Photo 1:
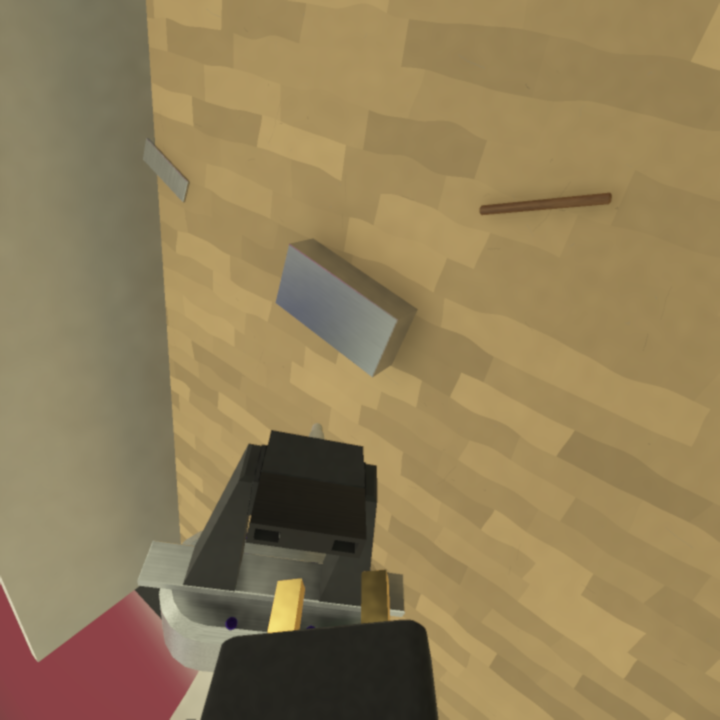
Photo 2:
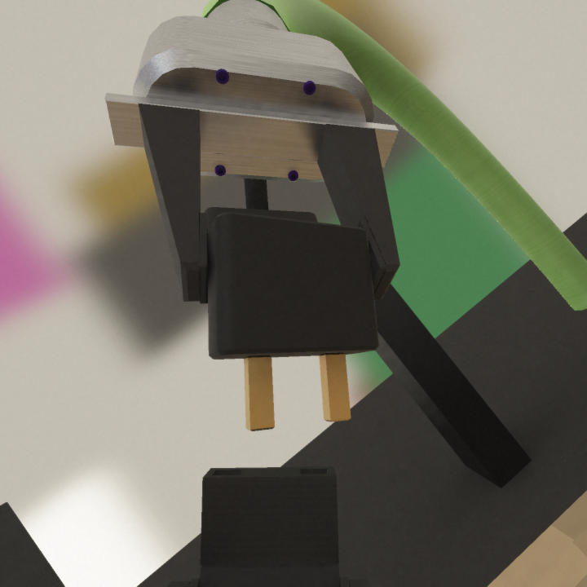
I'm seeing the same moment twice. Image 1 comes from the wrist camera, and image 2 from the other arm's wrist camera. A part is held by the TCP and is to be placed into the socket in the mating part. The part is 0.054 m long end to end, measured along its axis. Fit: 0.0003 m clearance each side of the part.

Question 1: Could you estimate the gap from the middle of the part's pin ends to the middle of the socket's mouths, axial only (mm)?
11.2
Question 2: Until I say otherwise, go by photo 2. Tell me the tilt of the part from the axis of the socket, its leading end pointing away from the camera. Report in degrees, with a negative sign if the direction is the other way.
-3
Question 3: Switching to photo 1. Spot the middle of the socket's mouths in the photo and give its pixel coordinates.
(306, 541)
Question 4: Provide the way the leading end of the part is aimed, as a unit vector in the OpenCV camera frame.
[0.00, -0.47, 0.88]
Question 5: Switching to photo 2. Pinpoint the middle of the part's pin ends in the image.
(300, 424)
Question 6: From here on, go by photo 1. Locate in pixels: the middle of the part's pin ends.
(333, 578)
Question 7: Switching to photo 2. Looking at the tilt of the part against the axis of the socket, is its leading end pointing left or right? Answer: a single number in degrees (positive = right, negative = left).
+3
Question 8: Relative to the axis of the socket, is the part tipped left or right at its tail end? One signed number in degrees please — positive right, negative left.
-3
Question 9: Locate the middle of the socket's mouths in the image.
(270, 471)
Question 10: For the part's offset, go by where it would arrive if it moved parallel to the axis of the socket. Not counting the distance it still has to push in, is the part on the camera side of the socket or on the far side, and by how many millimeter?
On the far side, 0.8 mm.
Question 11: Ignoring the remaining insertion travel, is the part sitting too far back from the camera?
Yes.
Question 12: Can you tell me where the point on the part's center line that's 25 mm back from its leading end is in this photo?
(294, 330)
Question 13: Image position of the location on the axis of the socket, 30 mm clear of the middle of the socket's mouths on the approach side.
(270, 352)
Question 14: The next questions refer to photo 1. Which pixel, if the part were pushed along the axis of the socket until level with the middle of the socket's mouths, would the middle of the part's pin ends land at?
(334, 542)
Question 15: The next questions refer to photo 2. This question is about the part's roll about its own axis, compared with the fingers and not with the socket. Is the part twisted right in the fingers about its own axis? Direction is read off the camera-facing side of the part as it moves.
Yes
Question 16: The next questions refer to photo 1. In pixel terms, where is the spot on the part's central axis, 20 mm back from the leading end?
(326, 658)
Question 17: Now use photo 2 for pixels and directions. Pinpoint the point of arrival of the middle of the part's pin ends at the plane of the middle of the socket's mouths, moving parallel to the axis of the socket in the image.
(301, 470)
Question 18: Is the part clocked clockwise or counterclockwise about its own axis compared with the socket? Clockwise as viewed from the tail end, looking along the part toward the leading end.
Counterclockwise
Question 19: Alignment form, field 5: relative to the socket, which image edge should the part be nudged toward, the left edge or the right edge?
Left edge
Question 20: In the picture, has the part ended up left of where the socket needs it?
No
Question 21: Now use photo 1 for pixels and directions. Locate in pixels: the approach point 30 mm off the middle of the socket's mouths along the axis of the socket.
(295, 655)
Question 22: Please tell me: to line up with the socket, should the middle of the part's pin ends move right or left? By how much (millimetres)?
7.8 mm left
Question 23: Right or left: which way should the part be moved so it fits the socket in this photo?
left
